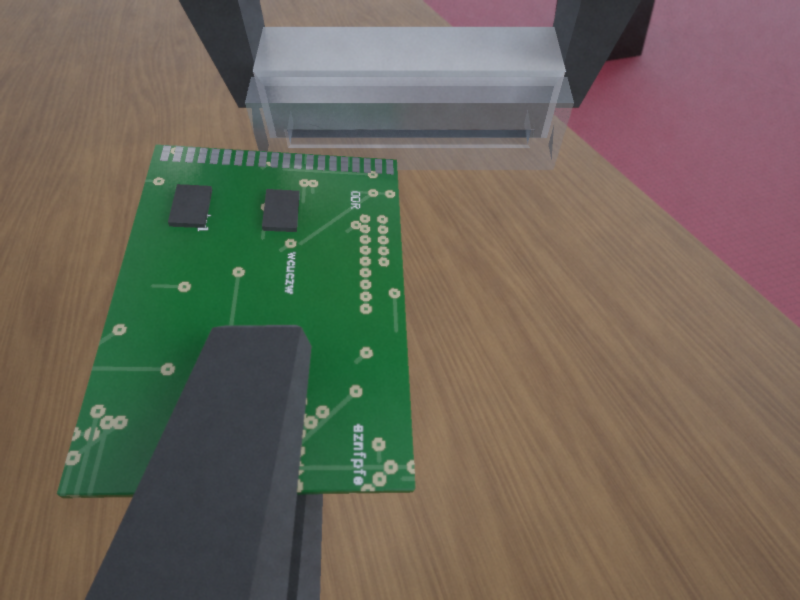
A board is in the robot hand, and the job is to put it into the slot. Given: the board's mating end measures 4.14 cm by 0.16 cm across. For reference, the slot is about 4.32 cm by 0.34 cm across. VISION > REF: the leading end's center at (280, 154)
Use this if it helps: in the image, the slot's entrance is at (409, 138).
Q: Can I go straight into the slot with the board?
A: No. Tilt the board's back end 3 degrees left, pivoting on its leading end. Roll it 7 degrees counterclockwise, as seen from its back end. Move the board 0.0224 m right and 0.0040 m closer to the camera. Then slide it straight in.

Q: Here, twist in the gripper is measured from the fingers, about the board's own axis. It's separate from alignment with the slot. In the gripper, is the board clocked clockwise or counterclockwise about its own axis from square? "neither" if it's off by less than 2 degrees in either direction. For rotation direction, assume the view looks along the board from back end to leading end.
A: clockwise

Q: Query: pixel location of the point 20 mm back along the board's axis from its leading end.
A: (270, 244)

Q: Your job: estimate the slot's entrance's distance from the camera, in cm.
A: 10.4 cm

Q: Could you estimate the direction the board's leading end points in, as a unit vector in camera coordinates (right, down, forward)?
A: [-0.05, -0.84, 0.54]

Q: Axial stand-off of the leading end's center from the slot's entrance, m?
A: 0.0035 m

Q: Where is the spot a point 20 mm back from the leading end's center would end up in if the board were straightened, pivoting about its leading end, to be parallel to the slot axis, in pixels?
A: (264, 244)

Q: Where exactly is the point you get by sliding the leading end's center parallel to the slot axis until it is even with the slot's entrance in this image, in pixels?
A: (282, 141)
